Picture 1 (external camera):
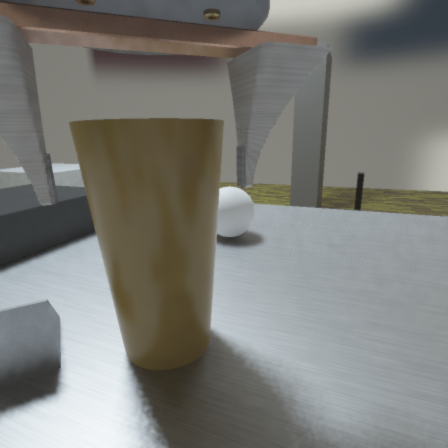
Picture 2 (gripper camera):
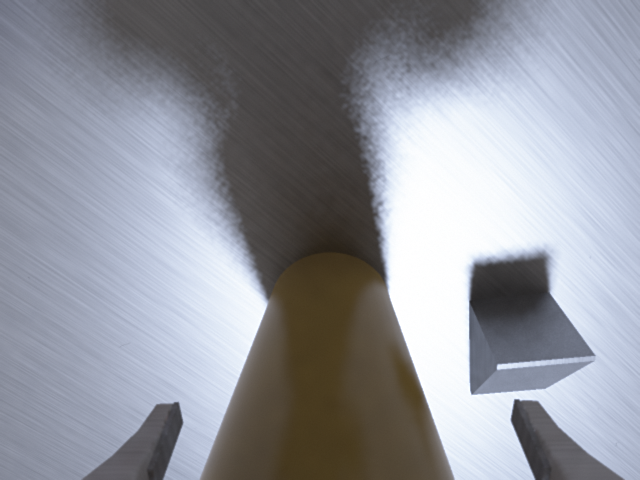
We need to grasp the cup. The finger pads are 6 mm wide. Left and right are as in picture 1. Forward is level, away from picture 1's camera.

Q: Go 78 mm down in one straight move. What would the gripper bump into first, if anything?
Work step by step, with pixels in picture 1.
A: Path of the gripper's tip: (157, 194) to (172, 366)
Height above the table: 88 mm to 10 mm
After 24 mm, the body of the gripper hits the cup at (121, 120).
Answer: The cup
